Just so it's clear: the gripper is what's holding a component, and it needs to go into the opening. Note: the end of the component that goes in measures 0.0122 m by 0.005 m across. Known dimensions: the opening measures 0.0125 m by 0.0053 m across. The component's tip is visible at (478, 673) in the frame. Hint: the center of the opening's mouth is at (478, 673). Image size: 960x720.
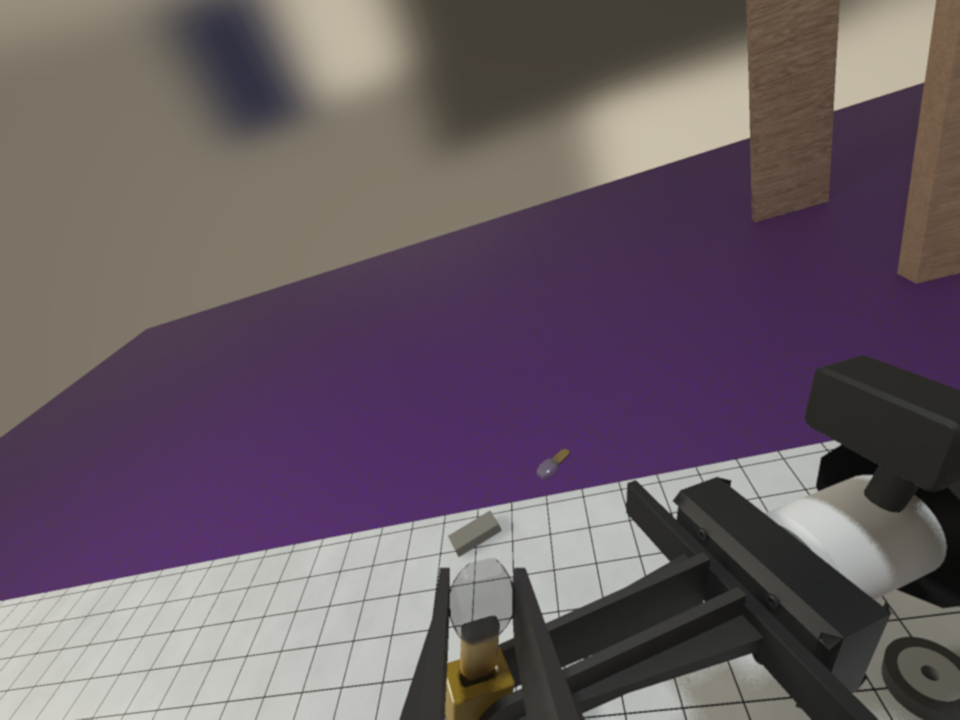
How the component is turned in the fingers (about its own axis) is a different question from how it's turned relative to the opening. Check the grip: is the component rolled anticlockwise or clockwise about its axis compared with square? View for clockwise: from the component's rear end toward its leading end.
anticlockwise
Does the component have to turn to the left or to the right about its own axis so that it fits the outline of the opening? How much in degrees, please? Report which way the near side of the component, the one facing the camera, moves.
0.0°
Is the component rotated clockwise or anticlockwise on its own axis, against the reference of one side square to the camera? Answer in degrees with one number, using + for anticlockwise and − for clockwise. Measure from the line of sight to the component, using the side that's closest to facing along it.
22.1
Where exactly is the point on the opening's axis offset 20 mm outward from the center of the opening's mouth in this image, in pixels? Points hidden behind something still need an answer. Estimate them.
(480, 632)
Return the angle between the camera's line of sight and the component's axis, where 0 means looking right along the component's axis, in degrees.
32.8°
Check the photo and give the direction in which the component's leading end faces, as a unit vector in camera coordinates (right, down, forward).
[-0.04, 0.92, 0.40]
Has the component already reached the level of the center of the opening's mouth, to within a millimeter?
yes
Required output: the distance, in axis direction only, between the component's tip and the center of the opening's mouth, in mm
0.2 mm
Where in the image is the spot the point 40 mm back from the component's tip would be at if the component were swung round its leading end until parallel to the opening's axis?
(482, 585)
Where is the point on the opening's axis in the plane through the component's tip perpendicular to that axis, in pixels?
(478, 673)
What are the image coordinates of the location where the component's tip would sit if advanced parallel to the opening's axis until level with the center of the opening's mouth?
(478, 673)
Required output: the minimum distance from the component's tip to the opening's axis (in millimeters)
0.1 mm
